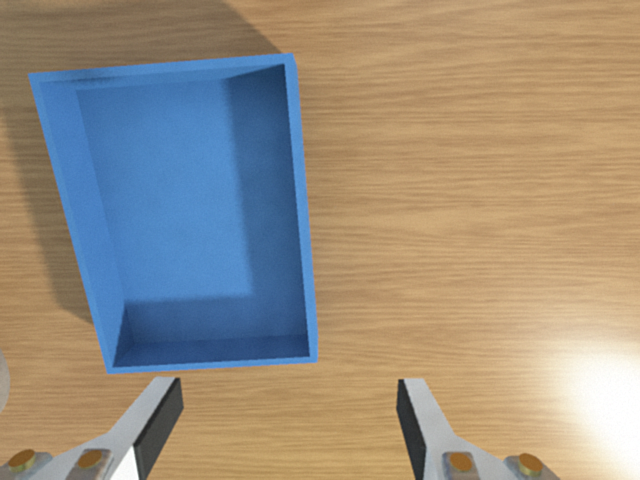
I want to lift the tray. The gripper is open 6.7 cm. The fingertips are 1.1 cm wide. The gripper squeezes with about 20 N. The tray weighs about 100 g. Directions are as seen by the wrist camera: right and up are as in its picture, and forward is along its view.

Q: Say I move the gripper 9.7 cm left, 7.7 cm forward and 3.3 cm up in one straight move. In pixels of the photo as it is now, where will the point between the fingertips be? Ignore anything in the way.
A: (119, 268)

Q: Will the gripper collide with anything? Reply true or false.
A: false
